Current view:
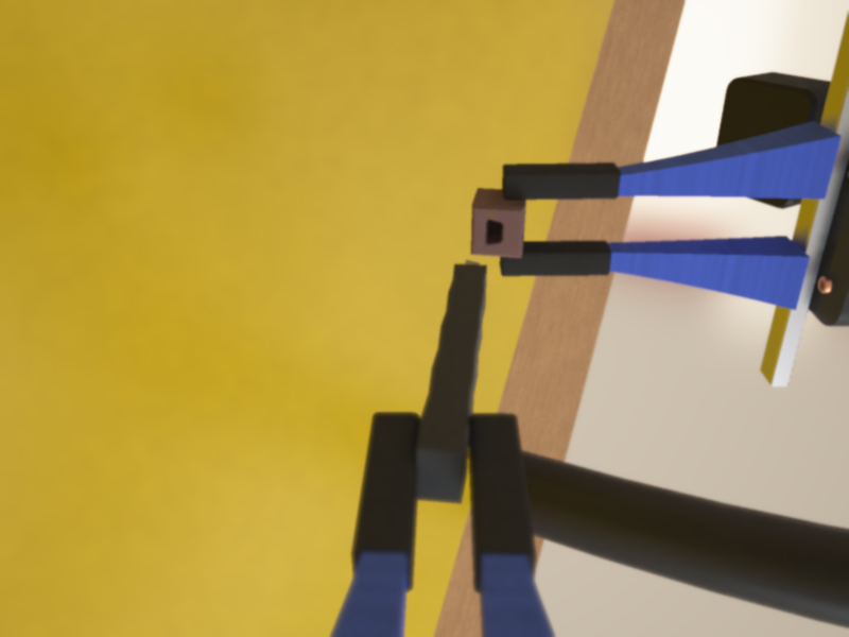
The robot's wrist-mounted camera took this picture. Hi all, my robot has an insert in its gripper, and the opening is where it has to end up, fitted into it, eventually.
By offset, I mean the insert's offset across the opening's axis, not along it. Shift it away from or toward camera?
Toward

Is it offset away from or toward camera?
Away

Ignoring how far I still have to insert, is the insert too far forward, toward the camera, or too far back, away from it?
It's too far back.

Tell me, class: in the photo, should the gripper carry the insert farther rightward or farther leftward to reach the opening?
It should carry it farther rightward.

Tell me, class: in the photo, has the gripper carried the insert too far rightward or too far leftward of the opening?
It has carried it too far leftward.

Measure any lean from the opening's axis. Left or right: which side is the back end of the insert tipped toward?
Right
